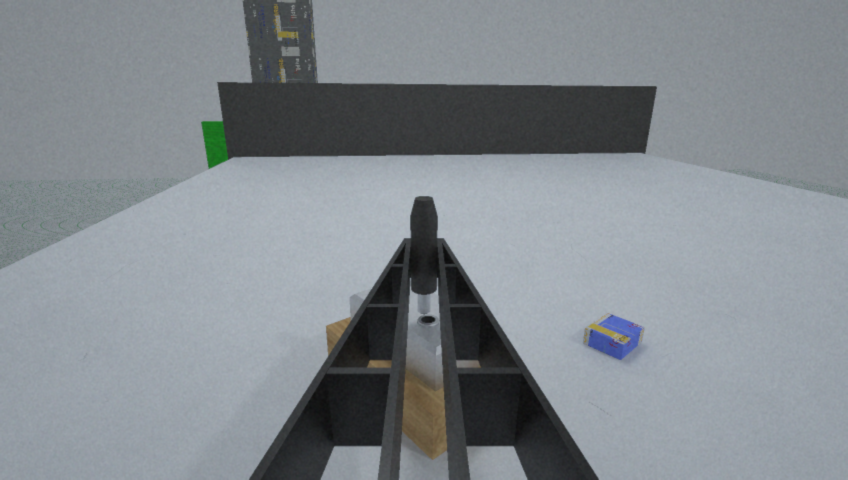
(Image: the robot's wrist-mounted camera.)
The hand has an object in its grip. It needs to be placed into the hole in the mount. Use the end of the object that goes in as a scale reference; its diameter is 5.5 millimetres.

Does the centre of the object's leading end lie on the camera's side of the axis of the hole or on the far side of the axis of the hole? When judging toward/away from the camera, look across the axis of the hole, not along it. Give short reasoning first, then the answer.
Tip at (423, 311), hole at (428, 319)
Gap along the axis ≈ 1.7 mm
Pushed straight in, it lands at (423, 315)
Its miss has a component of 4.1 px away from the camera
Scale that way ≈ 1.2 px/mm
Offset = 4.1 / 1.2 = 3.4 mm
Answer: far side
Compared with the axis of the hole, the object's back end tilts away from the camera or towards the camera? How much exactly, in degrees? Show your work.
Tip at (423, 311)
30 mm back along its center line: (423, 245)
If it were straight, that would be at (424, 244)
The difference has a component of 1.2 px towards the camera
At about 0.86 px/mm, that's 1.2 / 0.86 = 1.4 mm
Its back end leans asin(1.4 / 30) = 3° that way, so its tip points away from the camera
Answer: towards, 3°
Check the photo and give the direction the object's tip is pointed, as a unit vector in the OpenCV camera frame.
[0.00, 0.93, 0.37]
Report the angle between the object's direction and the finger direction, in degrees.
90°
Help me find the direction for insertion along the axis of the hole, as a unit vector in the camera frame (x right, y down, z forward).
[-0.01, 0.94, 0.33]
